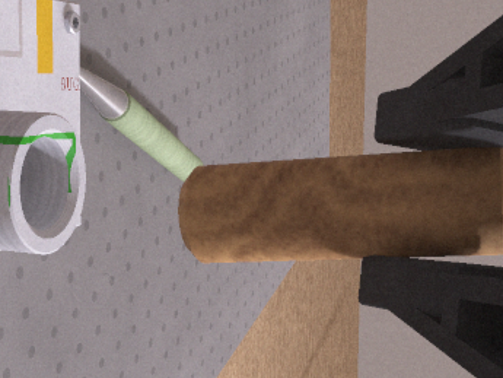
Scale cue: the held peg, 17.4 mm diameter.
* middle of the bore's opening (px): (51, 184)
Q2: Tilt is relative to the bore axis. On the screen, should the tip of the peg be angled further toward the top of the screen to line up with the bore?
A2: Yes
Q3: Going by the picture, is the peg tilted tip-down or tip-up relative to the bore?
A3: tip-down
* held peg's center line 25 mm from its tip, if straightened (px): (329, 227)
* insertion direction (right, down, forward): [-0.95, -0.09, 0.30]
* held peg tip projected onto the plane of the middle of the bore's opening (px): (52, 202)
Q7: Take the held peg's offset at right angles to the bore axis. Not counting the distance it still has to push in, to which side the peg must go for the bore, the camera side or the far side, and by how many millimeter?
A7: To the camera side, 1 mm.
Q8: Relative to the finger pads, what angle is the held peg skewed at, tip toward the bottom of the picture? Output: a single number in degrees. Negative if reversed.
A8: 7.2
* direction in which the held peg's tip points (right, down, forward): [-0.95, 0.04, 0.30]
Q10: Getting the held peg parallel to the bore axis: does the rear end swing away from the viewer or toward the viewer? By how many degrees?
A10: 0.1 degrees toward
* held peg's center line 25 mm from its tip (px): (329, 208)
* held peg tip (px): (192, 214)
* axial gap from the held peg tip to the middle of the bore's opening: 29 mm
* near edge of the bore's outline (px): (24, 181)
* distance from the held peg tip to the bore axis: 4 mm
